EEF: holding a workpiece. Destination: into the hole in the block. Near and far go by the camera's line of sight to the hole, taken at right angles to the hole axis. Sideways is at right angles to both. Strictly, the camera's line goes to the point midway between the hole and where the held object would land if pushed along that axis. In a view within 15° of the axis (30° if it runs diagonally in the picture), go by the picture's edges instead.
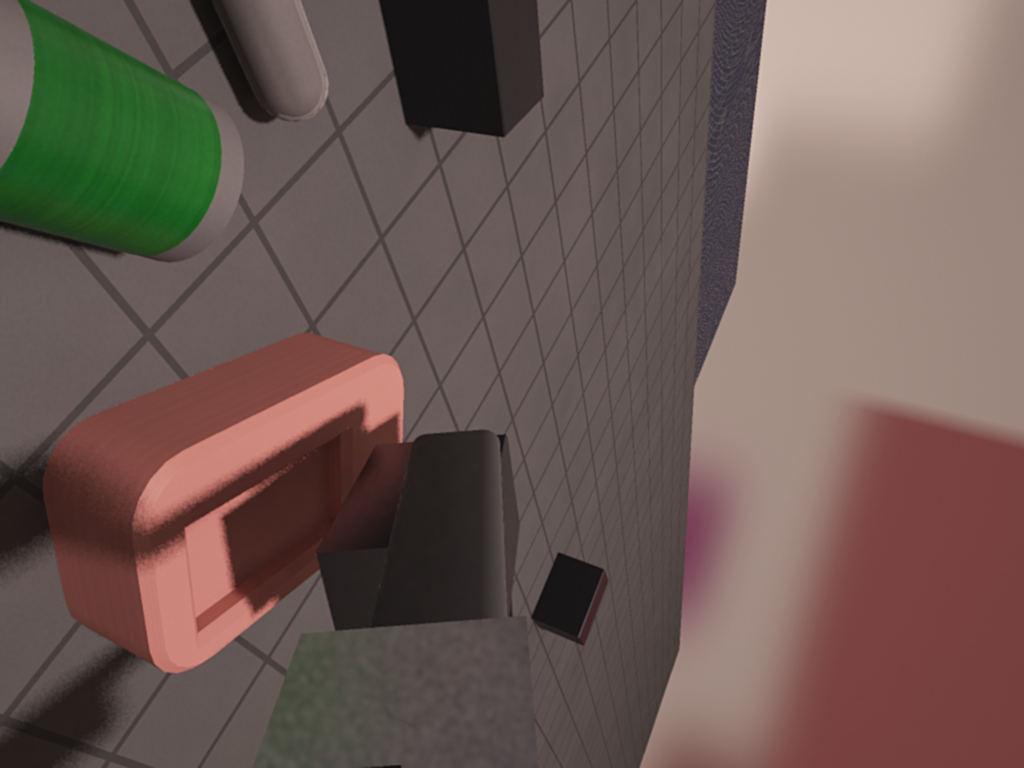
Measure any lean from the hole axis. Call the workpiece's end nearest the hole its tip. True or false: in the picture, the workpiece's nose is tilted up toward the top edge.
False
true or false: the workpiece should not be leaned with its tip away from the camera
false
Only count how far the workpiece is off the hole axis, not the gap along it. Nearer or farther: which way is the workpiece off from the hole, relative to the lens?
Farther
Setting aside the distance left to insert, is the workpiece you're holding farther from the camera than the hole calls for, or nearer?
Farther
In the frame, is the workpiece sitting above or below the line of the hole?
Above
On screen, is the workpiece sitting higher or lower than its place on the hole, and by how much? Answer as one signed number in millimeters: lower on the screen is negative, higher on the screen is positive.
+3.8 mm
